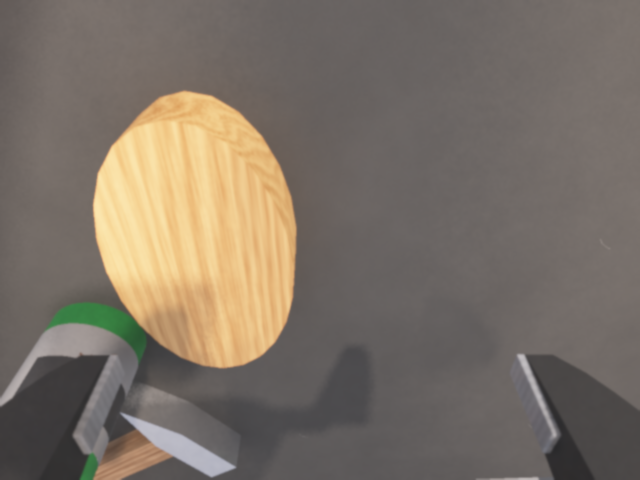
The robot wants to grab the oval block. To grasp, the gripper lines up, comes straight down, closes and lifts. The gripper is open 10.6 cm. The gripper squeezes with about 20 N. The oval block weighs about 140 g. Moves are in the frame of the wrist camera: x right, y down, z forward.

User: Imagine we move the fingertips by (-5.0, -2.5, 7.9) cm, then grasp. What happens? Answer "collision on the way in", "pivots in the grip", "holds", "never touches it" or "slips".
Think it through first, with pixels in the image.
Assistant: Open fingertips: (89, 258) and (325, 258)
Their height above the table: 1.5 cm
Way in: clear.
The fingers overlap it by 1.4 cm from their tips.
Width at the pads: 7.7 cm
Once gripped, the pads press on it about 5° from head-on.
Weight: about 140 g
Center of mass: (206, 248), 0.6 cm horizontally from the middle of where it's gripped
The pads can hold that.
Answer: holds
